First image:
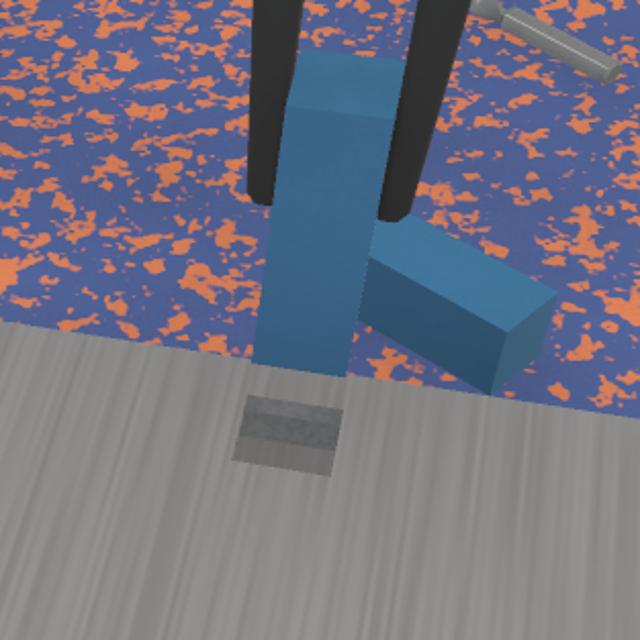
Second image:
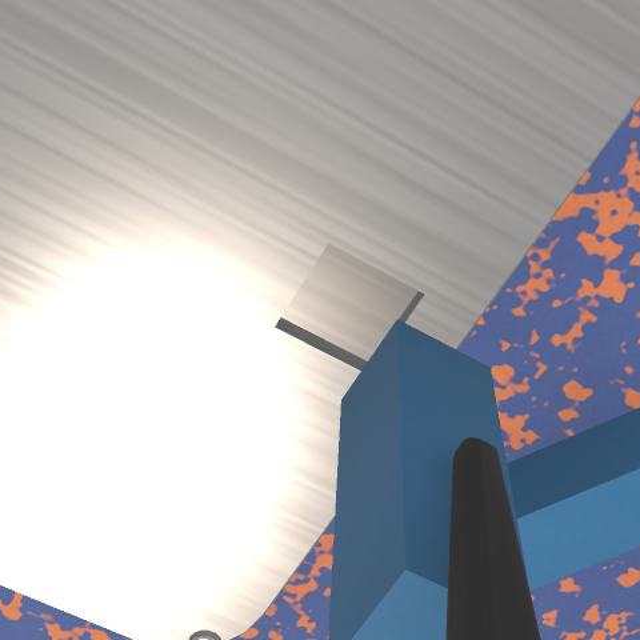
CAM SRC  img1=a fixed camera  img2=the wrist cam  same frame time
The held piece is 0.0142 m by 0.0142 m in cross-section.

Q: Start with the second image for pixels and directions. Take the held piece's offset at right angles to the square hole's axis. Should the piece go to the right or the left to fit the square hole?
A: It should go to the left.

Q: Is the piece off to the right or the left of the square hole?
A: It's off to the right.

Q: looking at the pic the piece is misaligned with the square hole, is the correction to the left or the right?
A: to the left

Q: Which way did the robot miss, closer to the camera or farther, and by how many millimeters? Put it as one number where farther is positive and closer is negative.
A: +5.1 mm
